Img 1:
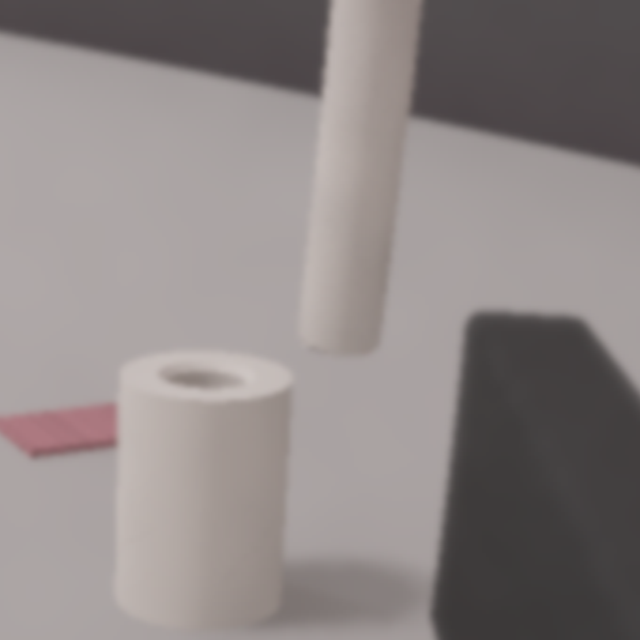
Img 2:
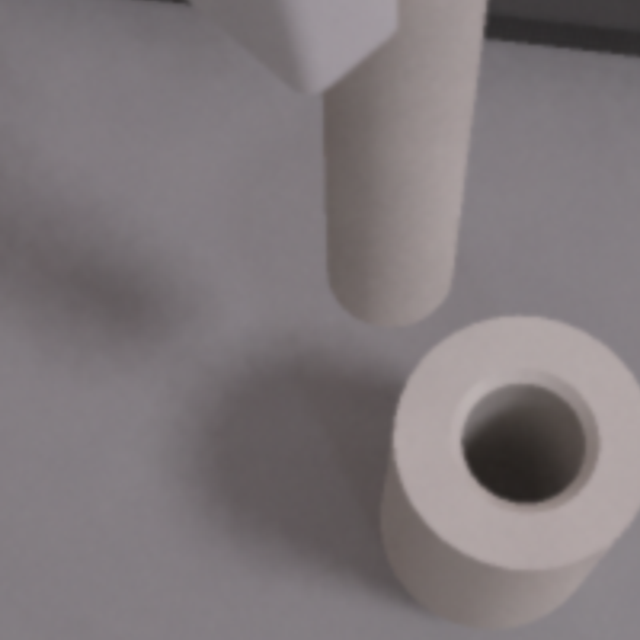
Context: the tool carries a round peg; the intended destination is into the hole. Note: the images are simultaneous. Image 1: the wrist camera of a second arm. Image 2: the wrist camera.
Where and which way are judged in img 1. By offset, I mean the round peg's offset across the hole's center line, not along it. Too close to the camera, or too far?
Too close.
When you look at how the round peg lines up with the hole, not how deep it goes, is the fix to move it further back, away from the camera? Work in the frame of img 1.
Yes
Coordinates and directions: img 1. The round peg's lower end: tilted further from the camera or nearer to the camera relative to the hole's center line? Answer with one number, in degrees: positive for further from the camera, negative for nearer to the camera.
4
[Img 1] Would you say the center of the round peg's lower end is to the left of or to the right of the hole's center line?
Right
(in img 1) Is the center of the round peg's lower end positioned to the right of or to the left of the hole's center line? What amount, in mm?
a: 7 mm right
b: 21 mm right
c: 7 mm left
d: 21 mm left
b
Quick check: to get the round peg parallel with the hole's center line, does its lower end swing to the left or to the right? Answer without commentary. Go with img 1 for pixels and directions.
Right
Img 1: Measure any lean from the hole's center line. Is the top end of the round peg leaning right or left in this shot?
Right.
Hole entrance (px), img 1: [206, 374]
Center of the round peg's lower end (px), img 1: [338, 343]
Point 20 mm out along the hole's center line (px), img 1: [209, 256]
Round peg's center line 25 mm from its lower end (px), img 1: [356, 192]
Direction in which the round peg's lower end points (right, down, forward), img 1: [-0.06, 0.95, 0.30]
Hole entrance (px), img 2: [525, 439]
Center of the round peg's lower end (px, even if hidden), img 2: [389, 273]
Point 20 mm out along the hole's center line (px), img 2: [549, 384]
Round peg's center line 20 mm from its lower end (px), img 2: [394, 180]
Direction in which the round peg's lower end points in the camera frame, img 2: [-0.02, 0.43, 0.90]
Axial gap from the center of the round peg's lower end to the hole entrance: 8 mm
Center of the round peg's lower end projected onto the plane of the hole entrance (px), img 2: [386, 298]
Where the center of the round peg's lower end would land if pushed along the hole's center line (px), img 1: [335, 389]
